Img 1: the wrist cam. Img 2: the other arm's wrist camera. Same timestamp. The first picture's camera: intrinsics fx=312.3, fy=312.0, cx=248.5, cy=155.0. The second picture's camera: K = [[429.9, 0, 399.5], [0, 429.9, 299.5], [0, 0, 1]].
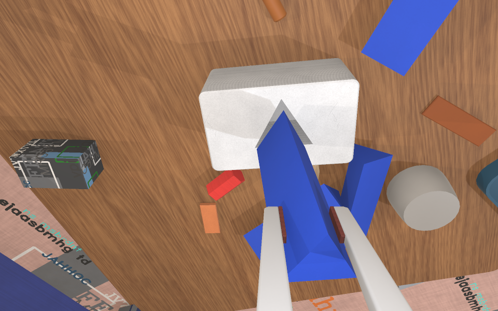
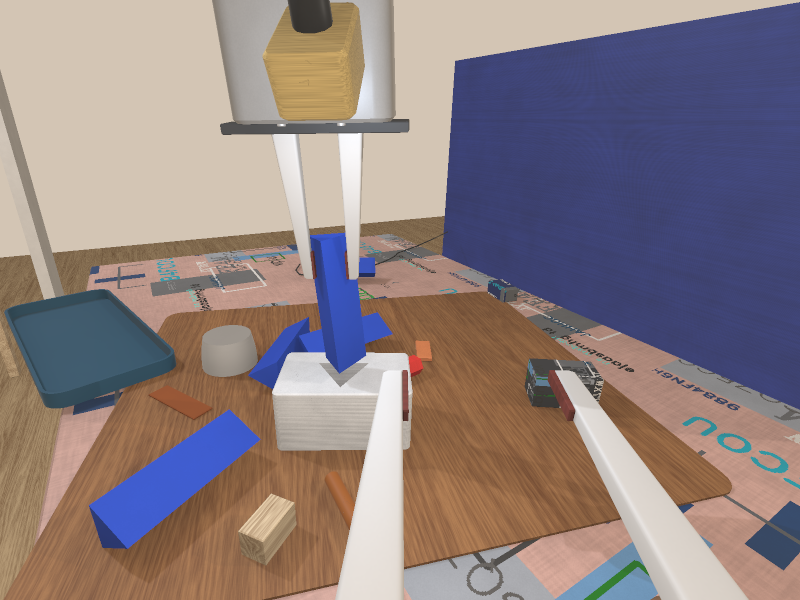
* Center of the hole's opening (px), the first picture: (282, 131)
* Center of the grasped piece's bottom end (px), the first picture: (281, 136)
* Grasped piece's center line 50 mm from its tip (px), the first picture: (297, 189)
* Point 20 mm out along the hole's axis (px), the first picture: (284, 146)
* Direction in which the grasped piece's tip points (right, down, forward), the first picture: [-0.07, -0.57, 0.82]
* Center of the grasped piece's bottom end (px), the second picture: (343, 362)
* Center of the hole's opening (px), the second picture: (342, 370)
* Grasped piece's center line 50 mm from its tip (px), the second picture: (335, 298)
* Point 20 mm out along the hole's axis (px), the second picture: (342, 347)
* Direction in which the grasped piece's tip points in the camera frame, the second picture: [0.08, 0.94, 0.32]
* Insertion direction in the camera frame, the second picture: [-0.03, 0.93, 0.38]
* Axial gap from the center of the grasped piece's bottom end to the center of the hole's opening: 7.8 mm
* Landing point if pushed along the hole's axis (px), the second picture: (344, 371)
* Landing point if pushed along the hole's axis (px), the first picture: (281, 130)
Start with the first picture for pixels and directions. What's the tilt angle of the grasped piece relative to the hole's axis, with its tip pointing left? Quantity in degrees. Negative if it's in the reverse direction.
+6
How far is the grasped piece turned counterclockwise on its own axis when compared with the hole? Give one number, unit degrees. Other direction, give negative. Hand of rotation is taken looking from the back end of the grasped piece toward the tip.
-6
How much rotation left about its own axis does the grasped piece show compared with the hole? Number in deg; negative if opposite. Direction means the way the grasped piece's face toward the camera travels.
-6
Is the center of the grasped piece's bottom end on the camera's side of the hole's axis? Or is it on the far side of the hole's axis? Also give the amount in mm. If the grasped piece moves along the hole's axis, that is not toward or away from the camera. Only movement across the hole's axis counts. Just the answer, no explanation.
Camera's side, 0.8 mm
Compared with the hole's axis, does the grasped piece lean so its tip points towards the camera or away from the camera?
Towards
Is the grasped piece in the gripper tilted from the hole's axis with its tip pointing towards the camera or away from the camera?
Towards
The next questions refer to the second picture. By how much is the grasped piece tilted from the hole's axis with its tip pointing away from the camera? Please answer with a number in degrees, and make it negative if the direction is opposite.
-4
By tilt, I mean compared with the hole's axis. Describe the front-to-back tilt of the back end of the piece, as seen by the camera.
Leaning away from the camera
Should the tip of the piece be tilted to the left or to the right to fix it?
The tip should be tilted to the left.
